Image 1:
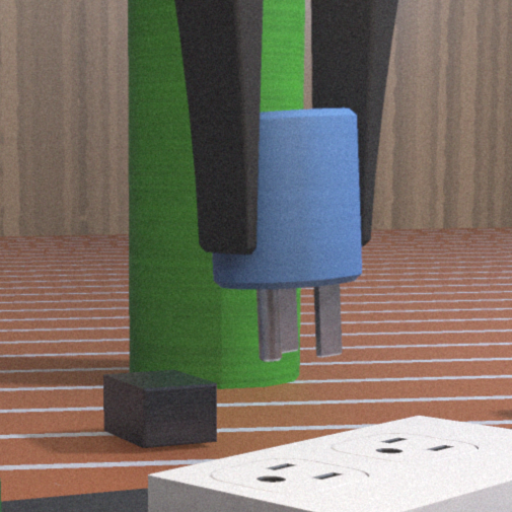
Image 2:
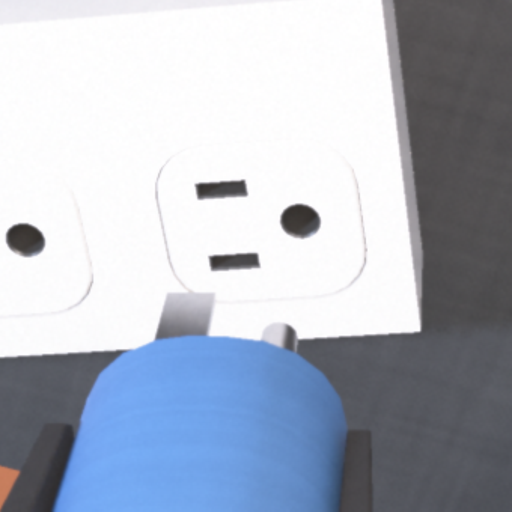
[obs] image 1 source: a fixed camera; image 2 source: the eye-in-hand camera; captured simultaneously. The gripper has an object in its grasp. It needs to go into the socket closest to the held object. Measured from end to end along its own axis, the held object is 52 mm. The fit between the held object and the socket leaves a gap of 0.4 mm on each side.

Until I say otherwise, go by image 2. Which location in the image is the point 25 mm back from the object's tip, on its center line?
(207, 484)
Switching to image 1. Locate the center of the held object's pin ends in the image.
(290, 356)
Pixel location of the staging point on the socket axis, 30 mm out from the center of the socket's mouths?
(290, 337)
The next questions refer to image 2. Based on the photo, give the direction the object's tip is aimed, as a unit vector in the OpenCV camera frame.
[0.02, -0.41, 0.91]
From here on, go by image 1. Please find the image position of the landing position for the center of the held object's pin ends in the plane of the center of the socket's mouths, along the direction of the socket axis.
(289, 474)
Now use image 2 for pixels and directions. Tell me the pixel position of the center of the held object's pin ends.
(235, 333)
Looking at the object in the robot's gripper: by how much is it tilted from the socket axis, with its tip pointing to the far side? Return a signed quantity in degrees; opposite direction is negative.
-2
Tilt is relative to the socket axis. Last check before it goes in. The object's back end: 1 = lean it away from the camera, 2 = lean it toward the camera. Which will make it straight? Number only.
2
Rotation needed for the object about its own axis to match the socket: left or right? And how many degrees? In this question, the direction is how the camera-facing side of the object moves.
left, 5 degrees
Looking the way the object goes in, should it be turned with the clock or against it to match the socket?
Against it
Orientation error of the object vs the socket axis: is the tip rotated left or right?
left
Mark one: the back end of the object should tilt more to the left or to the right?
left
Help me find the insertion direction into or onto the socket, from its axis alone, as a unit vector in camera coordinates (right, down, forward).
[0.05, -0.37, 0.93]
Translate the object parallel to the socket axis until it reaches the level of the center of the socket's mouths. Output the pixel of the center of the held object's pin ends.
(261, 223)
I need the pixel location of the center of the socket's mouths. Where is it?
(261, 224)
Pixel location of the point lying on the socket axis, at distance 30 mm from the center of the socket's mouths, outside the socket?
(230, 355)
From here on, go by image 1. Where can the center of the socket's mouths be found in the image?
(288, 474)
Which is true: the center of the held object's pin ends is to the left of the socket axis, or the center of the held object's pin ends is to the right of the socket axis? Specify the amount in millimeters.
right, 0.1 mm
